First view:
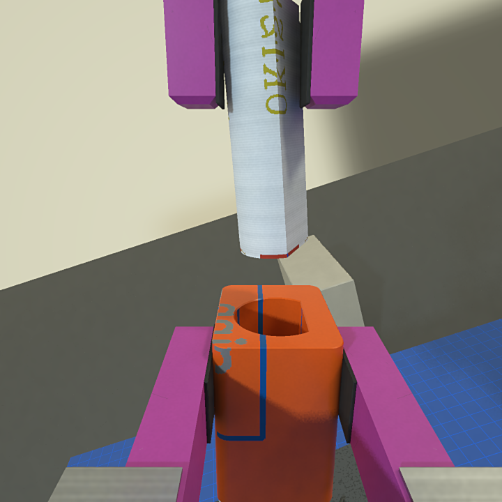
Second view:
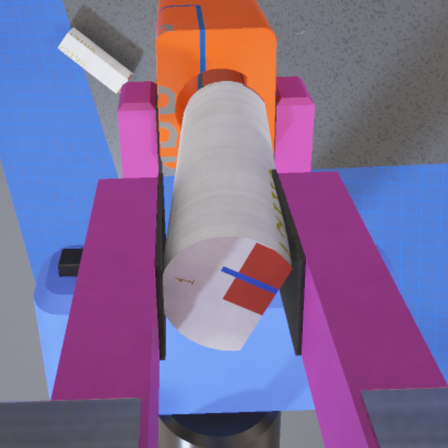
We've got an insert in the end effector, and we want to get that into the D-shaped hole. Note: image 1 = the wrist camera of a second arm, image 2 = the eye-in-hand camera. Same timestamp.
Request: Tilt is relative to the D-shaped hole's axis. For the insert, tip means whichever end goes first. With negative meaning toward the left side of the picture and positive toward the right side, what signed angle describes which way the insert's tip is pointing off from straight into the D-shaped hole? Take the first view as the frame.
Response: +5°

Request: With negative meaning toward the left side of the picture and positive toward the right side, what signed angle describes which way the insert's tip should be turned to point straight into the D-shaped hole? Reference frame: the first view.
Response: -5°

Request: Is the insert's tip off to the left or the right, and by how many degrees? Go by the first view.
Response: The right, 5°

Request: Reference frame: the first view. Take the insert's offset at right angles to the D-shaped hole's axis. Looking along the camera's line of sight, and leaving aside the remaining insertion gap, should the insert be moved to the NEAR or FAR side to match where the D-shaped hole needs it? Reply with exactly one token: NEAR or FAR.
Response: NEAR

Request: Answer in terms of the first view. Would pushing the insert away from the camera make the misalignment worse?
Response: Yes

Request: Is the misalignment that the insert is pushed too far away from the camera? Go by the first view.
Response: Yes
